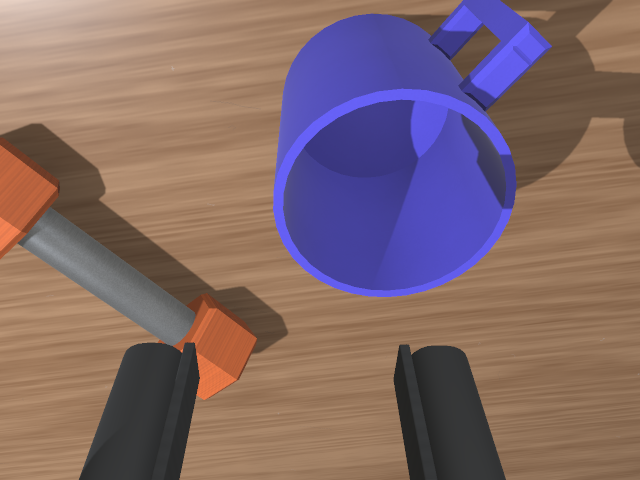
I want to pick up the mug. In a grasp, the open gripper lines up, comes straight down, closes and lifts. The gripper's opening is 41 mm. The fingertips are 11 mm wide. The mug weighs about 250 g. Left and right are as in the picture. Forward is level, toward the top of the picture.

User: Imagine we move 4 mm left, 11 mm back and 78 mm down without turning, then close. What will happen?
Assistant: The fingers miss it, and close on air.

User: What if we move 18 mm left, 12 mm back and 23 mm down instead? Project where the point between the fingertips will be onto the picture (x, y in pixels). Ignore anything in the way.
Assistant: (229, 325)

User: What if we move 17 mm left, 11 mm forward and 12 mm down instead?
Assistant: (215, 285)

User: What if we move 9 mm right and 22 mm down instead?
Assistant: (336, 290)
